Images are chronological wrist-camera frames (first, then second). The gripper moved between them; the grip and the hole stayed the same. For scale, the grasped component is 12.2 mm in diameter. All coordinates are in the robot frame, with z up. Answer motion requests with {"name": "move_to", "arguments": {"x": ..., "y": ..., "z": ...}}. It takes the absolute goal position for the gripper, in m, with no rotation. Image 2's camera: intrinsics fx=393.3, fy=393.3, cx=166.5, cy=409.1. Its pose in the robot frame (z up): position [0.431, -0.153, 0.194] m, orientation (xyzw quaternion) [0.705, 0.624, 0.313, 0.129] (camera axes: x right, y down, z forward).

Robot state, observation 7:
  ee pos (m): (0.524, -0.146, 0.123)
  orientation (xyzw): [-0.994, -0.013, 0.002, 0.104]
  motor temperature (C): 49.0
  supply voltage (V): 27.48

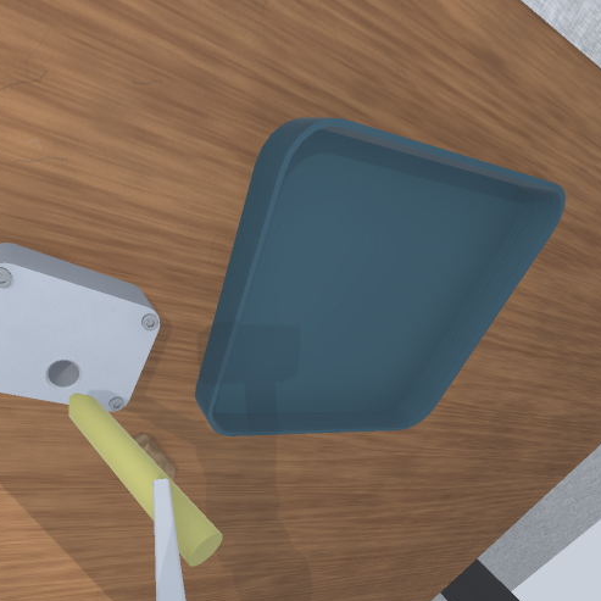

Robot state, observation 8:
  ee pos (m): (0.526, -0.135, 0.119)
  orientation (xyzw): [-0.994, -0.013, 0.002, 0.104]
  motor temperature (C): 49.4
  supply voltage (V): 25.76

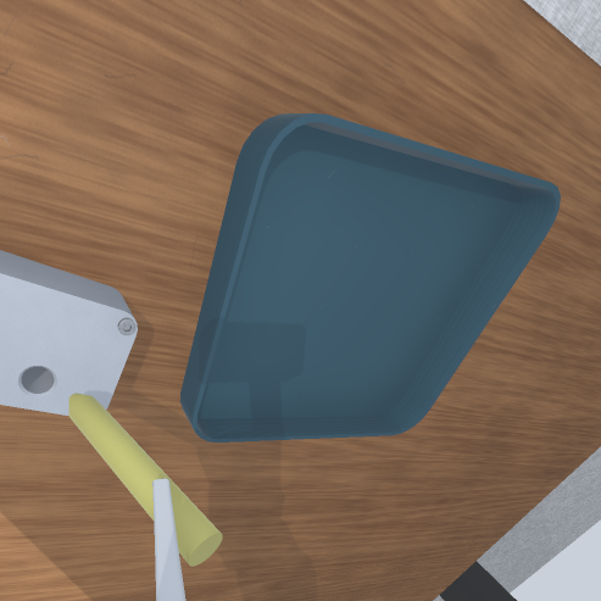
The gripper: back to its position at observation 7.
{"name": "move_to", "arguments": {"x": 0.524, "y": -0.146, "z": 0.123}}
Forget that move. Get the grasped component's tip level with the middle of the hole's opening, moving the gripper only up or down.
{"name": "move_to", "arguments": {"x": 0.526, "y": -0.135, "z": 0.107}}
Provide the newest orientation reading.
[-0.994, -0.013, 0.002, 0.104]
